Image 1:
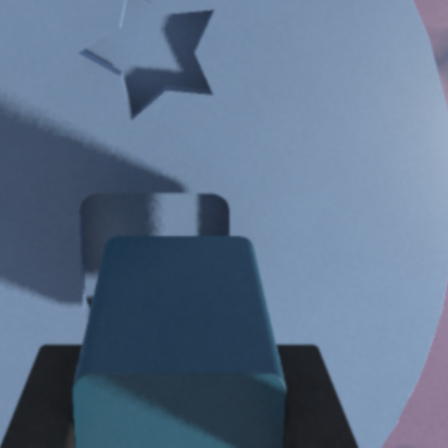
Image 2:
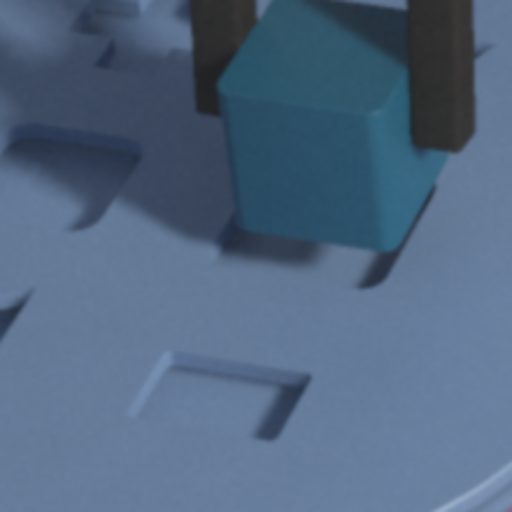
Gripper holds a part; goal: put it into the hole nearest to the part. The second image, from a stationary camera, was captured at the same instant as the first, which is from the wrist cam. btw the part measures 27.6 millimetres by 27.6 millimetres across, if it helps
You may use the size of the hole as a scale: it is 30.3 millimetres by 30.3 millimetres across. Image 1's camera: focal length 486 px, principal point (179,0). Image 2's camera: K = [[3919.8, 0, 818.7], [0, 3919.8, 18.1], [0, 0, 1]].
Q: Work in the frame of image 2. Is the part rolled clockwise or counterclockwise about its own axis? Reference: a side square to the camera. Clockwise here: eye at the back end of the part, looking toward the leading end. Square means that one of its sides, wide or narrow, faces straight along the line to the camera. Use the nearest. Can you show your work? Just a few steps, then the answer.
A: Across its leading end, its midline runs from (263,176) to (424,202)
Square to the camera, that would run from (257,199) to (429,178)
So it's rolled about 25° clockwise
=> clockwise
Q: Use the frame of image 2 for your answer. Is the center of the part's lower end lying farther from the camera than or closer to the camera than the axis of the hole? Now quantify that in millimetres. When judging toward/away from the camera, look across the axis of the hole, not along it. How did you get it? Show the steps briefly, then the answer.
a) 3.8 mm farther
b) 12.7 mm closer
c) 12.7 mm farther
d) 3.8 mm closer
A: Image 2: leading end at (343,189), hole at (323,220)
Image 1: leading end at (179,302), hole at (155,261)
Let g be the gap along the axis, d the offset away from image 2's camera, and s the offset to the right in image 2
s ≈ 3.7 mm
In image 2 it looks 4.5 mm out along the axis: 0.79 g + 0.62 d = 4.5
In image 1 it looks 6.5 mm out along the axis: 0.61 g - 0.69 d - 0.39 s = 6.5
Solving: g = 8.7 mm, d = -3.8 mm
=> d
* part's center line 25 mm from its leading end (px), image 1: (179,443)
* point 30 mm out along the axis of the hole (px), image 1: (145,405)
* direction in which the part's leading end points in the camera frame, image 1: [0.00, -0.17, 0.99]
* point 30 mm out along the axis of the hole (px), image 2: (305,71)
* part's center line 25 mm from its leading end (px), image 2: (328,64)
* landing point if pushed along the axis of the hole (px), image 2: (348,231)
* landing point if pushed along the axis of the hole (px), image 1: (179,269)
